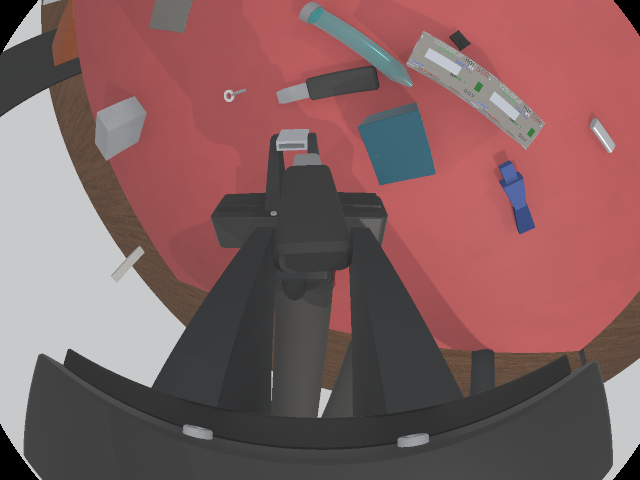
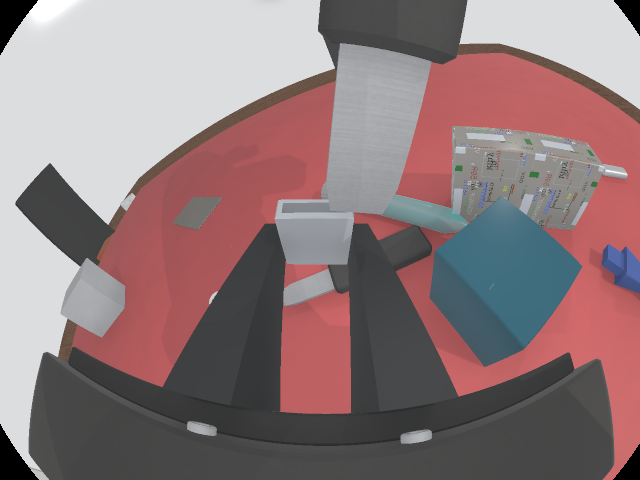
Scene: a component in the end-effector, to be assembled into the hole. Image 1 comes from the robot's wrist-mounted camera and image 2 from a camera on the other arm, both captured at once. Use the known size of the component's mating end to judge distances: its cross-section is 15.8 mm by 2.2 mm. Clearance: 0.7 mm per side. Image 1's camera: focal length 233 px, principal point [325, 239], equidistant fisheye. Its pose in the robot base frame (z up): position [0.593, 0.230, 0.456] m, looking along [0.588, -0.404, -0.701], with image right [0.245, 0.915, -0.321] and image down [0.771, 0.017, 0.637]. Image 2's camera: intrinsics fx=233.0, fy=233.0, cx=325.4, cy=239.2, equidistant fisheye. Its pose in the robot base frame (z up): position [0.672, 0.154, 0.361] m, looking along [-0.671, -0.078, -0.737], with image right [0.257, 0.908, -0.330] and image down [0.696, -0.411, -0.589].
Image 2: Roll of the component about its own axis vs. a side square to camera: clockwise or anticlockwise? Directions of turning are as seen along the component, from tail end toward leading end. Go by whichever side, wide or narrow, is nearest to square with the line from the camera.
anticlockwise

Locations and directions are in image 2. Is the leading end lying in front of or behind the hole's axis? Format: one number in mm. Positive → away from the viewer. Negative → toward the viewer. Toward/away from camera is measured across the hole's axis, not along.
-4.2

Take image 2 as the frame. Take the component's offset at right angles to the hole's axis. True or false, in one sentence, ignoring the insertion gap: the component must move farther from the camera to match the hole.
True, it must move farther from the camera.

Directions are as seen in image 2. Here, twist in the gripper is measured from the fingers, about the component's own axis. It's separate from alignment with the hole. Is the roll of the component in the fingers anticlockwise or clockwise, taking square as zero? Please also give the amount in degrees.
0°

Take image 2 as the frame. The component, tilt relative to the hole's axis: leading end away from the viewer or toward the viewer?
toward

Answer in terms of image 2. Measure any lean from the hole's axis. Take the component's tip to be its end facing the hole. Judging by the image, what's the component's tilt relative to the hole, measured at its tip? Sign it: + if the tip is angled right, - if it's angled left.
-4°

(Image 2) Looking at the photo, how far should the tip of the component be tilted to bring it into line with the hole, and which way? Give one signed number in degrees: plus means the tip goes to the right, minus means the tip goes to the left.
4°
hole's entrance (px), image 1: [291, 145]
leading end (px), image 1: [306, 154]
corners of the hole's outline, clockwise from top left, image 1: [278, 144], [304, 143], [304, 148], [278, 148]
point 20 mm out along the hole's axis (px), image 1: [287, 159]
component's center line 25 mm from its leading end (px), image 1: [307, 167]
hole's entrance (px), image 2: [314, 207]
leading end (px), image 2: [356, 211]
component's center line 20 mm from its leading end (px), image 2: [372, 131]
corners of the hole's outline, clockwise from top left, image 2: [283, 203], [346, 202], [347, 212], [281, 212]
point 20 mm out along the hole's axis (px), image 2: [311, 142]
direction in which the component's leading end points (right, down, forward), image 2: [-0.08, 0.69, 0.72]
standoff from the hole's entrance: 3.9 mm
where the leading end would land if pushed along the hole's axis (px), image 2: [355, 221]
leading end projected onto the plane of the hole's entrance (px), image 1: [307, 152]
